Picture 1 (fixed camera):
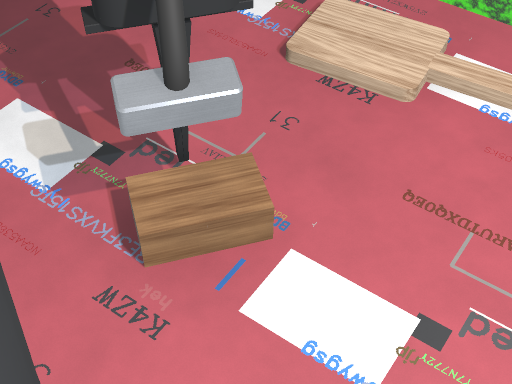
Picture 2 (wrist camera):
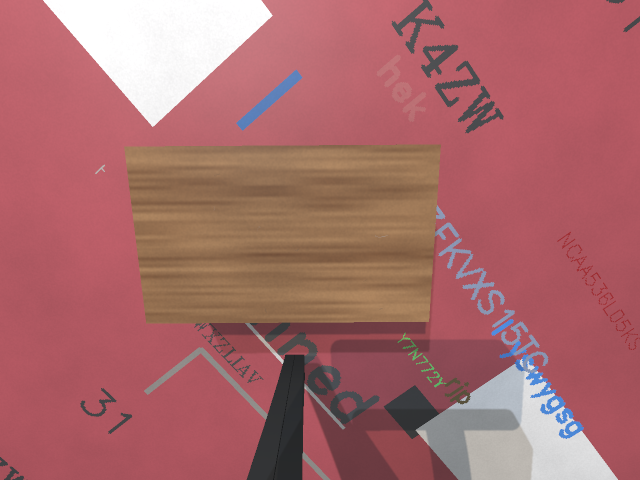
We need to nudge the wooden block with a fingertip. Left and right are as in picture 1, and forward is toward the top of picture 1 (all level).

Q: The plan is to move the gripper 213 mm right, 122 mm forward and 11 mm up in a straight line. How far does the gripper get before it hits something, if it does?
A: All the way
